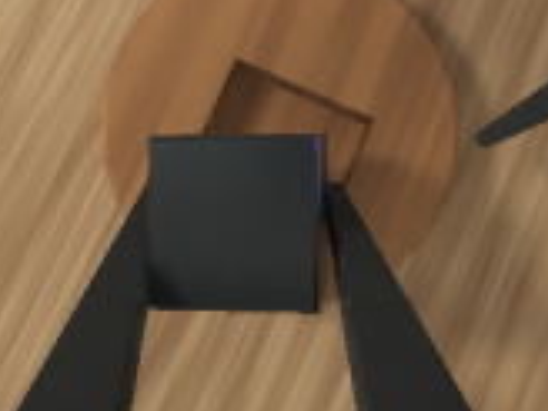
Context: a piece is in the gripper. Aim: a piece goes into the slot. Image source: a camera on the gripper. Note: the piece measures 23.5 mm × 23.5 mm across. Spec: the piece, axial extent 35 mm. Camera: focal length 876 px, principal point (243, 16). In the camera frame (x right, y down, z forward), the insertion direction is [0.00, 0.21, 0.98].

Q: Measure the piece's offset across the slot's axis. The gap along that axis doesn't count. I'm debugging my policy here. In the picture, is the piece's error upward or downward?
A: Downward

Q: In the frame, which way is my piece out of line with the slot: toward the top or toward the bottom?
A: bottom

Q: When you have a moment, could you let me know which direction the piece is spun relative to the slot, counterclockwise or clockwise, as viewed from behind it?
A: Counterclockwise

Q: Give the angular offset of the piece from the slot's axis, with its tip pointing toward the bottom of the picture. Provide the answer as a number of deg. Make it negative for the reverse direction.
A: -5.3
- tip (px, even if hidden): (261, 200)
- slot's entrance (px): (274, 158)
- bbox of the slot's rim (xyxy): [172, 57, 375, 263]
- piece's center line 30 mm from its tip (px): (236, 218)
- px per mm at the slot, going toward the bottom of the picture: 5.2
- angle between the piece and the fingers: 27.3°
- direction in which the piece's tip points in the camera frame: [0.14, 0.12, 0.98]
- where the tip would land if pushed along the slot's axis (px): (260, 201)
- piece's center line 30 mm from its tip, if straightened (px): (266, 198)
